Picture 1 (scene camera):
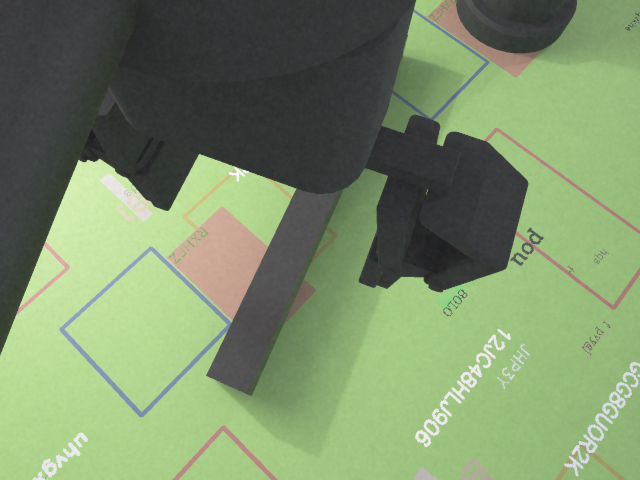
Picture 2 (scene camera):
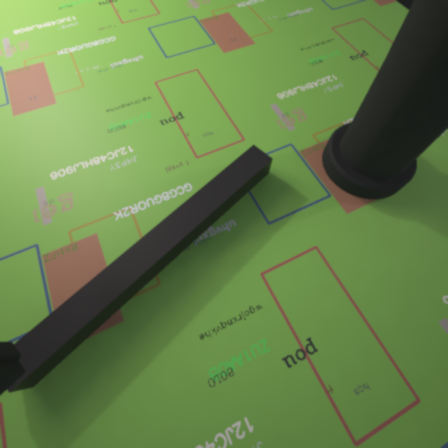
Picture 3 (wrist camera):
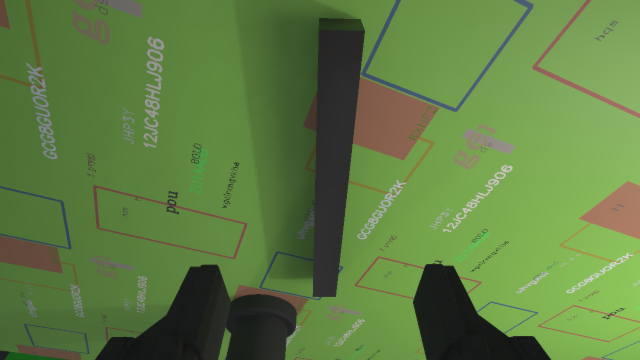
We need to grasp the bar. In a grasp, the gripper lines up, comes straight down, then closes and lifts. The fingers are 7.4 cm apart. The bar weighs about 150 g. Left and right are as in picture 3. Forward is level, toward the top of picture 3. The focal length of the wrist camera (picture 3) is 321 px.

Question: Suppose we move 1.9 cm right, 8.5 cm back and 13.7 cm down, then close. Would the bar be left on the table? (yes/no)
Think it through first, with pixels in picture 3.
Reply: Open fingertips: [300, 199] and [384, 199]
Their height above the table: 0.4 cm
Way in: clear.
The fingers overlap it by 2.0 cm from their tips.
Width at the pads: 2.5 cm
Once gripped, the pads press on it head-on.
Weight: about 150 g
Center of mass: [329, 197], 1.0 cm horizontally from the middle of where it's gripped
The pads can hold that.
Answer: no
